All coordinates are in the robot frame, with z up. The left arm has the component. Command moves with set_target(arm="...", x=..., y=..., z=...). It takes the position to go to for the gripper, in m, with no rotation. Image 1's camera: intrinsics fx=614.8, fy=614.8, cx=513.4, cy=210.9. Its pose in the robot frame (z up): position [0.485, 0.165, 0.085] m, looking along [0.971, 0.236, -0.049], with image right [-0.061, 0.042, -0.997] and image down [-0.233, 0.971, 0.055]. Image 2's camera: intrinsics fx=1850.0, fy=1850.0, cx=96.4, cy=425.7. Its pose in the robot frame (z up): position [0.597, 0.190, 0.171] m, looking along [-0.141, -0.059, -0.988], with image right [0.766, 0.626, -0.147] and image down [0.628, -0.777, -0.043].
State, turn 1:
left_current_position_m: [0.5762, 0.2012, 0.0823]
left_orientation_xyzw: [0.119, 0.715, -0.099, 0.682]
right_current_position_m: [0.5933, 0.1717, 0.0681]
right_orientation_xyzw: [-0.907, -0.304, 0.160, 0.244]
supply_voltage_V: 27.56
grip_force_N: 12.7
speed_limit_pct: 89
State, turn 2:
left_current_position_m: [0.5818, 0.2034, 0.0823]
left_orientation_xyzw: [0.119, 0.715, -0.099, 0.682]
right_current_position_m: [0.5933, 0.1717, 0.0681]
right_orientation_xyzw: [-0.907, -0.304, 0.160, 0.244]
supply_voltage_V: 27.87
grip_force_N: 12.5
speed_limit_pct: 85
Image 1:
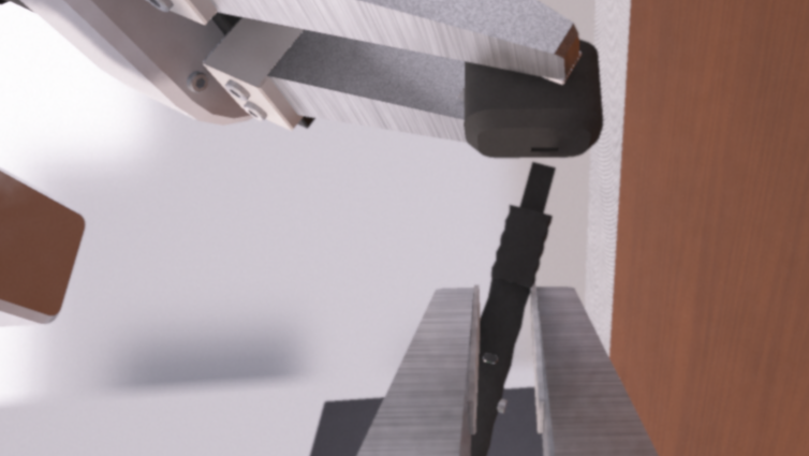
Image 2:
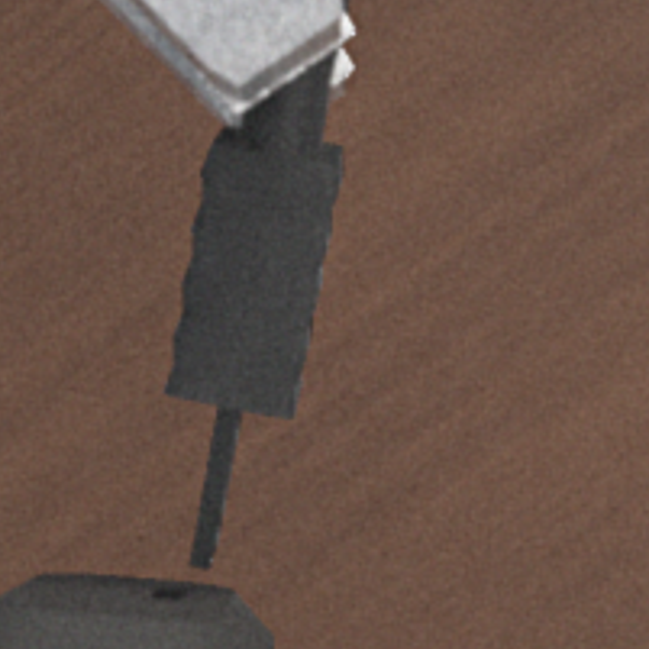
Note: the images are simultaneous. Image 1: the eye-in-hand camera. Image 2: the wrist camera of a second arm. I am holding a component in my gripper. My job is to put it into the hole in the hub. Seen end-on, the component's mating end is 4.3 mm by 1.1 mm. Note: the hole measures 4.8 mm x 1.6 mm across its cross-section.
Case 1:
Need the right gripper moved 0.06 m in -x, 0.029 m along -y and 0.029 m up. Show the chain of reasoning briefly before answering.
Now at [0.5933, 0.1717, 0.0681]
Move by [-0.0600, -0.0290, 0.0290]
x: 0.5933 - 0.0600 = 0.5333
y: 0.1717 - 0.0290 = 0.1427
z: 0.0681 + 0.0290 = 0.0971
So: set_target(arm="right", x=0.5333, y=0.1427, z=0.0971)
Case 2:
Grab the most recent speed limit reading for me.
85%
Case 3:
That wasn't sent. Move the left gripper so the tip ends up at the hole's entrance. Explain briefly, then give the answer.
Now at [0.5818, 0.2034, 0.0823]
Move by [-0.0001, -0.0028, -0.0002]
x: 0.5818 - 0.0001 = 0.5817
y: 0.2034 - 0.0028 = 0.2006
z: 0.0823 - 0.0002 = 0.0821
So: set_target(arm="left", x=0.5817, y=0.2006, z=0.0821)
